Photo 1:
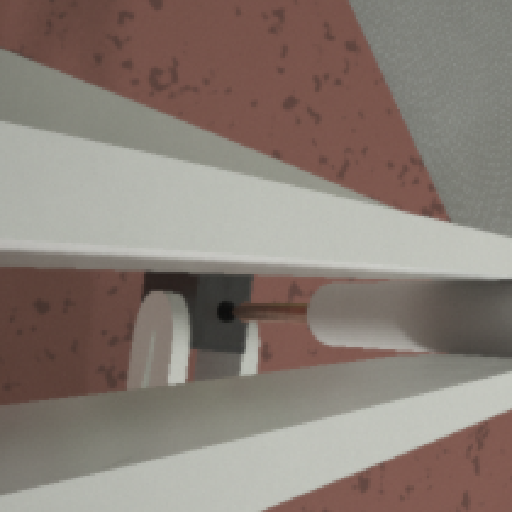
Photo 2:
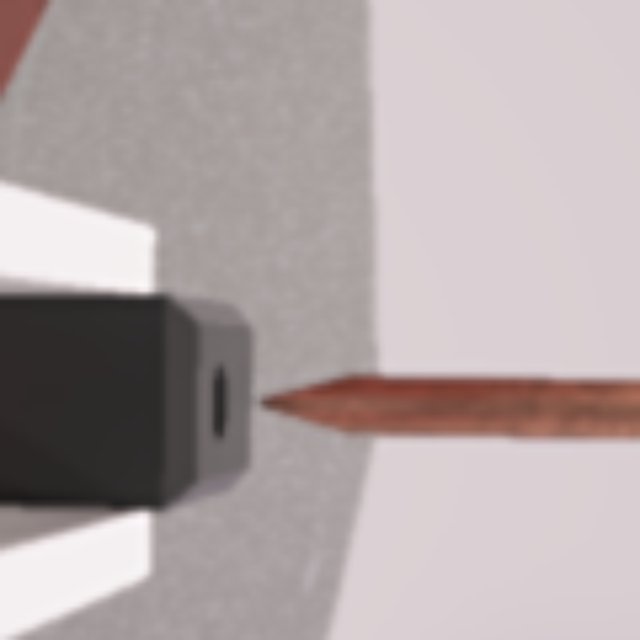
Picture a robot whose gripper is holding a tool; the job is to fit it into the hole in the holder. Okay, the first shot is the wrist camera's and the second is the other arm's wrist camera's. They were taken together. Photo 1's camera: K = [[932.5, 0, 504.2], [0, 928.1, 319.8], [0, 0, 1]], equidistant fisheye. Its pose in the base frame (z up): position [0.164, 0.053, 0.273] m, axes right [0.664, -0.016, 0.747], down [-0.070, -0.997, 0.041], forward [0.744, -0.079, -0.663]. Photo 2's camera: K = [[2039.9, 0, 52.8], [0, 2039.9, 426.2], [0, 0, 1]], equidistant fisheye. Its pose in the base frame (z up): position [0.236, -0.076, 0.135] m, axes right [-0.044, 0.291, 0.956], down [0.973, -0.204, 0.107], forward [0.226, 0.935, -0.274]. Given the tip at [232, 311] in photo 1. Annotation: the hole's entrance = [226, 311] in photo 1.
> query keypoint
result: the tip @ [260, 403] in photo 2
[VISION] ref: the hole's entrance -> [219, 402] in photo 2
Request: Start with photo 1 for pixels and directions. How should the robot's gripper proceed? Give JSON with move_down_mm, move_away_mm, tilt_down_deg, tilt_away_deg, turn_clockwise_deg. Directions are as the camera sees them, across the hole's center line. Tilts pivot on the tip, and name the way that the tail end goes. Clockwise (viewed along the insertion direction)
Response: {"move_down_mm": 0.0, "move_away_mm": 0.0, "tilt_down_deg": 0, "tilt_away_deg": 0, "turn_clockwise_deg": 0}
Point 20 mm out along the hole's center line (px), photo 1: [275, 312]
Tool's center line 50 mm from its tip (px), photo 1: [378, 315]
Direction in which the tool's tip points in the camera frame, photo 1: [-0.69, -0.02, 0.73]
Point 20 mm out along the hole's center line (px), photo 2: [553, 408]
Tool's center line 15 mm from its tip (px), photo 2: [511, 407]
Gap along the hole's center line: 2.5 mm
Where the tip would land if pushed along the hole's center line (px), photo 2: [219, 402]
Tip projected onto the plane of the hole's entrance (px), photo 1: [226, 311]
